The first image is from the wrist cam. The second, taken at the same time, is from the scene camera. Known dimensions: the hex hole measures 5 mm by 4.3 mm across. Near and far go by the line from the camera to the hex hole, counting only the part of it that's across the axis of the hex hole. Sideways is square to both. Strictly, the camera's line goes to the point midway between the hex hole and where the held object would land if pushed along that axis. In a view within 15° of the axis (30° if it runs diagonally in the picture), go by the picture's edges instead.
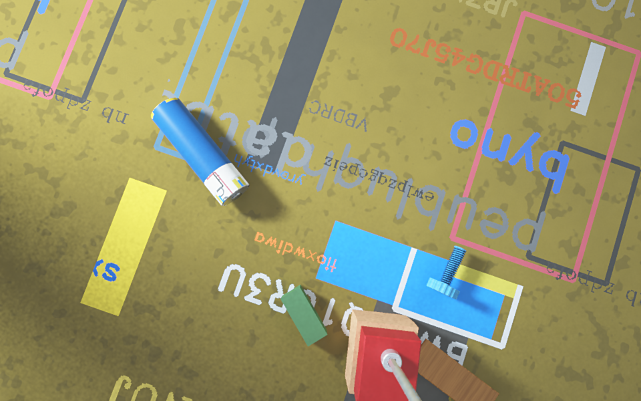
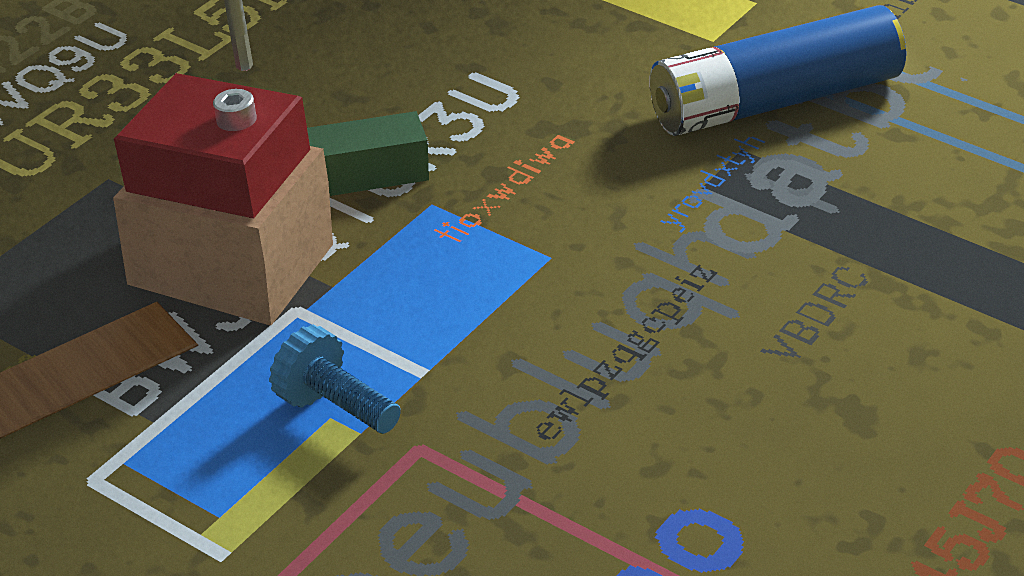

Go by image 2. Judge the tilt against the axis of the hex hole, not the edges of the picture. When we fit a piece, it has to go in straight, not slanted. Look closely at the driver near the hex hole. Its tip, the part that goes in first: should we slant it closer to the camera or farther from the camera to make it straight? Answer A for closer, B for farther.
A
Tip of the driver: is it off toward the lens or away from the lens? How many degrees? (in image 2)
Away from the lens, 2°
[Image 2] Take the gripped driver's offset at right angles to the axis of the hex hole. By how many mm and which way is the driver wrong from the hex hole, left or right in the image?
4.1 mm right
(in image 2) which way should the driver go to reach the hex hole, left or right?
left
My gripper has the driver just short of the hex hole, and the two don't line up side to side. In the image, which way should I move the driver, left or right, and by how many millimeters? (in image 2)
Left, 4.1 mm
